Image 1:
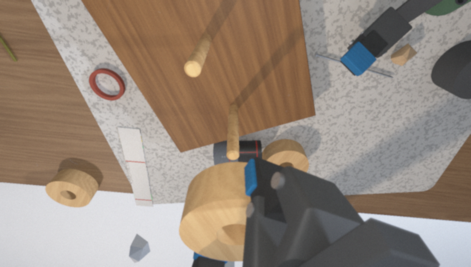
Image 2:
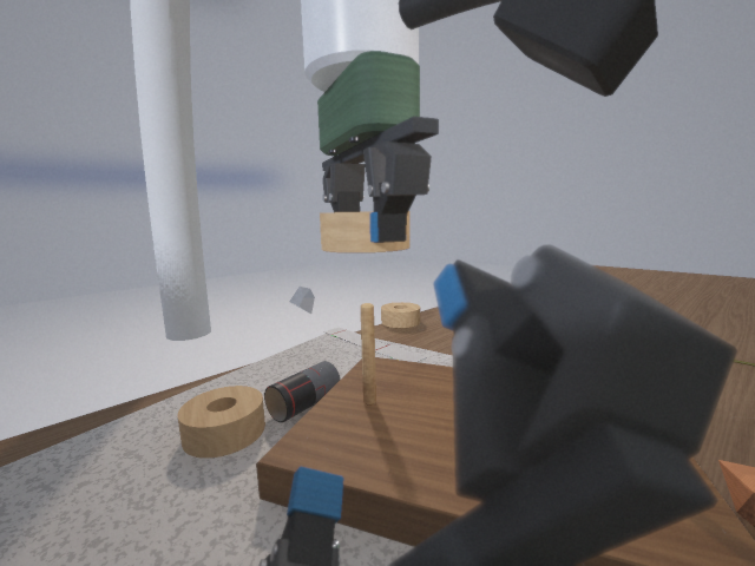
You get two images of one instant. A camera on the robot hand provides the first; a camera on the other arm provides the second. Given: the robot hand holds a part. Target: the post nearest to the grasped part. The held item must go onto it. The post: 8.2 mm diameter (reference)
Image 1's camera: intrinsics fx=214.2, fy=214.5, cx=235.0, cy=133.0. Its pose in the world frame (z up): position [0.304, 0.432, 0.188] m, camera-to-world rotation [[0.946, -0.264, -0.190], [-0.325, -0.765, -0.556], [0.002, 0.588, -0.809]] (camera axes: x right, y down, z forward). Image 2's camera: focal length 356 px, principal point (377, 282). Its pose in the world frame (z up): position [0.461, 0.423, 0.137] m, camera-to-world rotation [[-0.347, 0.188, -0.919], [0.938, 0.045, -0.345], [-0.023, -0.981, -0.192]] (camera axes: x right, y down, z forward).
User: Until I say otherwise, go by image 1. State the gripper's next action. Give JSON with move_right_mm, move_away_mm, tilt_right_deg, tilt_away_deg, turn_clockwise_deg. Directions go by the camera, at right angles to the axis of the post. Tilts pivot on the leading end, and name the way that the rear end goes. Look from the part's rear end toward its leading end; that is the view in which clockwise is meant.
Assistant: {"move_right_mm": -2.1, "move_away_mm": 2.4, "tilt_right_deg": 0, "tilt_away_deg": 0, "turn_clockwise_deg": 0}
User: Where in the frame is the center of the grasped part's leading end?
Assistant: (236, 197)
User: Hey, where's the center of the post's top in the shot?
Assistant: (232, 156)
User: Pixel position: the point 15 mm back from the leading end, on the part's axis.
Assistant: (236, 224)
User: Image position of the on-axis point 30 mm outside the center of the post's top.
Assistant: (232, 194)
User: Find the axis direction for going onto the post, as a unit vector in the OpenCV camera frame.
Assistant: [0.00, -0.59, 0.81]
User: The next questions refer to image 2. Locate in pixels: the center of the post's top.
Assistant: (367, 304)
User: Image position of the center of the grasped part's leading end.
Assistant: (366, 248)
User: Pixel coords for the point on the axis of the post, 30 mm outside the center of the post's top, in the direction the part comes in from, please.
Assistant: (365, 253)
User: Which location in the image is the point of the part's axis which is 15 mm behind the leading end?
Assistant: (365, 221)
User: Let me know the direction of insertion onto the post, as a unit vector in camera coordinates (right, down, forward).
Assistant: [0.02, 0.98, 0.19]
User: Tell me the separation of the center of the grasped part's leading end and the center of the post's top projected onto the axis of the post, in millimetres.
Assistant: 33.4
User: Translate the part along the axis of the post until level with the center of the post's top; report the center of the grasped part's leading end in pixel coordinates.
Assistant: (367, 305)
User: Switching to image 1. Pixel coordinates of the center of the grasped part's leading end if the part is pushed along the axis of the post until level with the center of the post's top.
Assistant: (236, 153)
